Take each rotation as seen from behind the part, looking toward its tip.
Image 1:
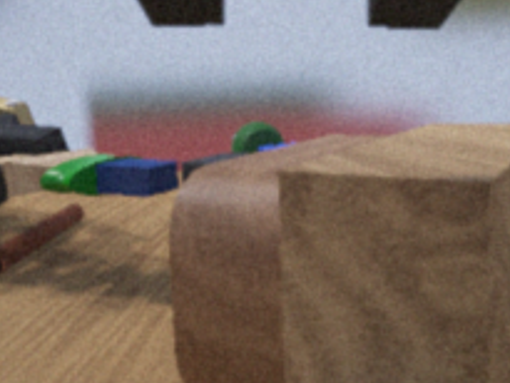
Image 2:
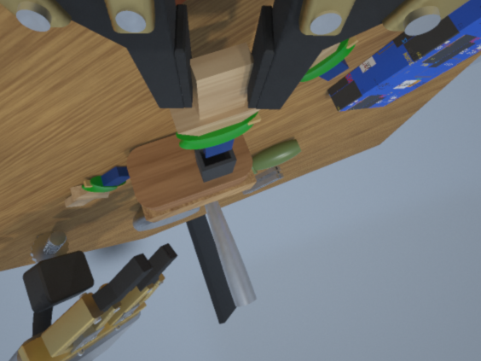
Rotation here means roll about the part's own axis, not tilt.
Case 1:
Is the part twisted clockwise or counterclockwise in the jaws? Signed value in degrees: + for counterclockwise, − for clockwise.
20
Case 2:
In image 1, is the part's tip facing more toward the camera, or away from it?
Toward
